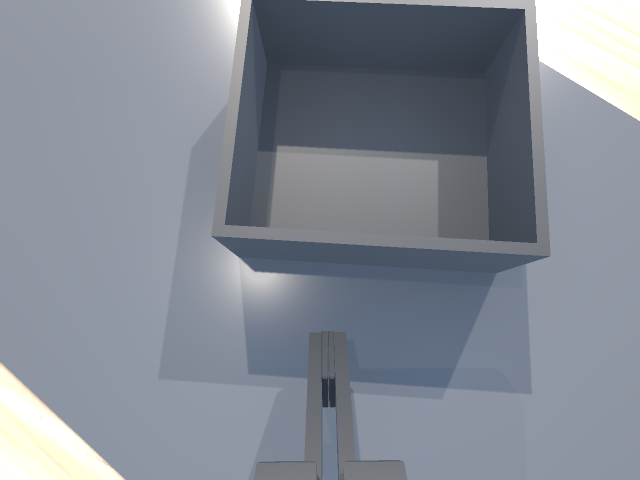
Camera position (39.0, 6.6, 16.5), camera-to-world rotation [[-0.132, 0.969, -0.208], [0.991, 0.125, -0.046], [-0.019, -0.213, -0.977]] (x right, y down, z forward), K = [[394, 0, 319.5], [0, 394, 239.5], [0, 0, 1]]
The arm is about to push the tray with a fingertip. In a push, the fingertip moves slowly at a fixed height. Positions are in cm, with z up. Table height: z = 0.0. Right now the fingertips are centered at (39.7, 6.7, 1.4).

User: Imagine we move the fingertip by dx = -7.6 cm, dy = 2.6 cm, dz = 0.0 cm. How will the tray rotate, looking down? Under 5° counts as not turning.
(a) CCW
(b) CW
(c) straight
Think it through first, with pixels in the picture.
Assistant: The push goes from (327, 345) to (414, 162).
In the picture, it goes mostly up.
The center of mass is at (374, 144).
The push's line passes right of the center of mass.
Pushing up, right of the center of mass, turns it counterclockwise.
Answer: a
